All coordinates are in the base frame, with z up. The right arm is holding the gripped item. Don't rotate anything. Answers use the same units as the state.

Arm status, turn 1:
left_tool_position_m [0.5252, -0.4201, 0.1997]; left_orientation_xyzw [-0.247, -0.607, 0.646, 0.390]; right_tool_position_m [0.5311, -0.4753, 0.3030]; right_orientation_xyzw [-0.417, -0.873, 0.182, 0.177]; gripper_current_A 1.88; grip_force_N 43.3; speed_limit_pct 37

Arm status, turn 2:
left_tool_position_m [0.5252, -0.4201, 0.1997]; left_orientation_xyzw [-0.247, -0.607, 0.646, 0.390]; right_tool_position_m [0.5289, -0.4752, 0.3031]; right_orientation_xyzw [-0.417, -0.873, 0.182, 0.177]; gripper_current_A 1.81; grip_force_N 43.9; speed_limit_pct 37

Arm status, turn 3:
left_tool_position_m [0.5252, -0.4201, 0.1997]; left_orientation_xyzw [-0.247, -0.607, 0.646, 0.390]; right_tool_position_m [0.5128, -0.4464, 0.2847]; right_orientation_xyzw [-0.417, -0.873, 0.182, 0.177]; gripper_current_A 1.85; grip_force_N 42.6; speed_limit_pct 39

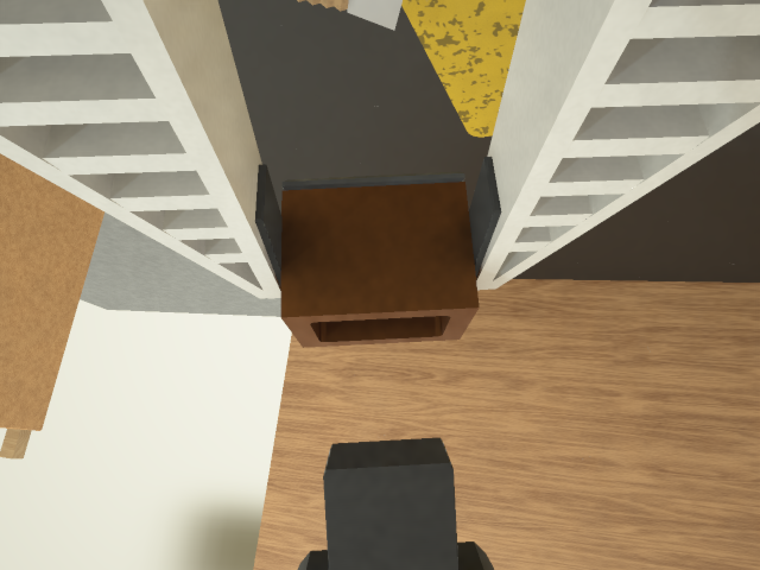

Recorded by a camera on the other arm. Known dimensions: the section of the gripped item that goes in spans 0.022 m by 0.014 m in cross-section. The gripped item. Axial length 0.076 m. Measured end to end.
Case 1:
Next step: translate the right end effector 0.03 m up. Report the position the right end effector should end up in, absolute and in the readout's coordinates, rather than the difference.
[0.5128, -0.4464, 0.3147]
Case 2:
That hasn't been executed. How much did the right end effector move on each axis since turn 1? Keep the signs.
[-0.0183, 0.0289, -0.0183]
